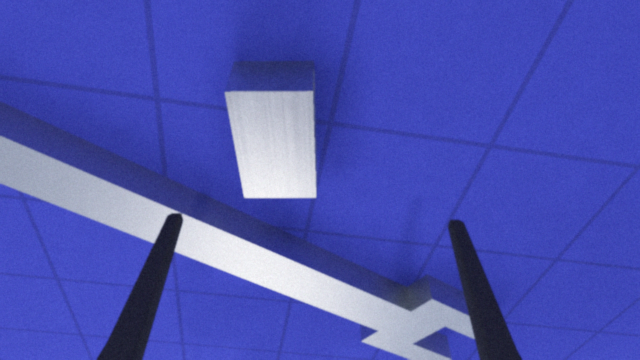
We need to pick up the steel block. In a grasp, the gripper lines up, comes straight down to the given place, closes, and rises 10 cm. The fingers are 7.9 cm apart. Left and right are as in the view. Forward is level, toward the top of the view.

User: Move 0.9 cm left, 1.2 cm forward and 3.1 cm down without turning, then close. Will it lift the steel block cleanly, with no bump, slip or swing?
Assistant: Yes.

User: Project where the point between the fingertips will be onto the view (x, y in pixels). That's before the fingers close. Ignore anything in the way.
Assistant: [291, 125]

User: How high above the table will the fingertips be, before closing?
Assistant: 0.7 cm
